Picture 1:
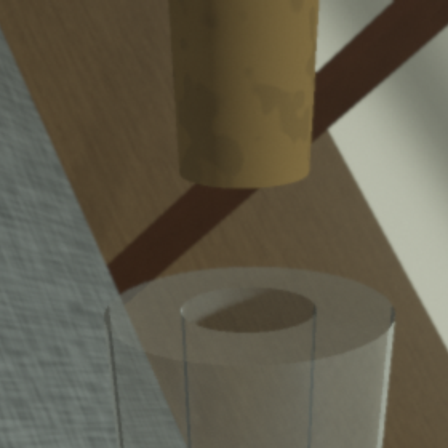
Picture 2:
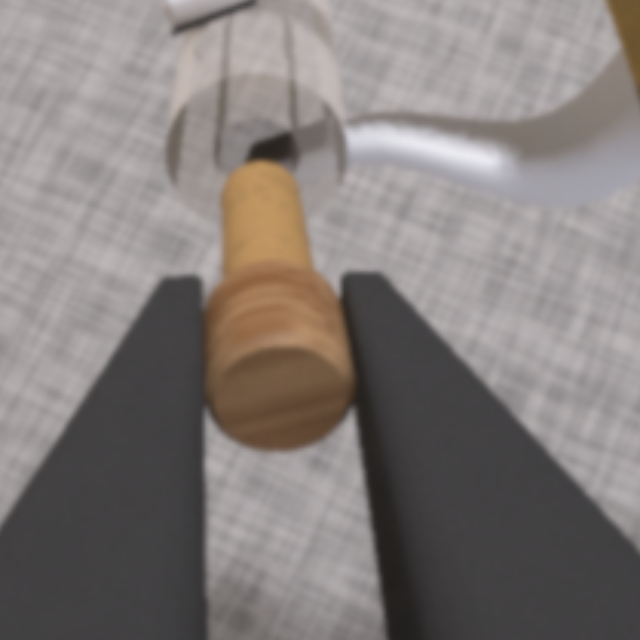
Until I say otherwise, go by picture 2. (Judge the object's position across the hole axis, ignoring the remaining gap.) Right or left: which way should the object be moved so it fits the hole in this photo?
left

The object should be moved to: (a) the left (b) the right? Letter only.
a

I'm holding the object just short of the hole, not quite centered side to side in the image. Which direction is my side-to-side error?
Rightward.

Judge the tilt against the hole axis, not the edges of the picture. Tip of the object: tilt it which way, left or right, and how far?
3° to the right

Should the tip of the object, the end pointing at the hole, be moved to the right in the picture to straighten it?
Yes

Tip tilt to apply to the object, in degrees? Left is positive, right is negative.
-3°

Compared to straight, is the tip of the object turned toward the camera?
No

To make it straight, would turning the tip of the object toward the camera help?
Yes
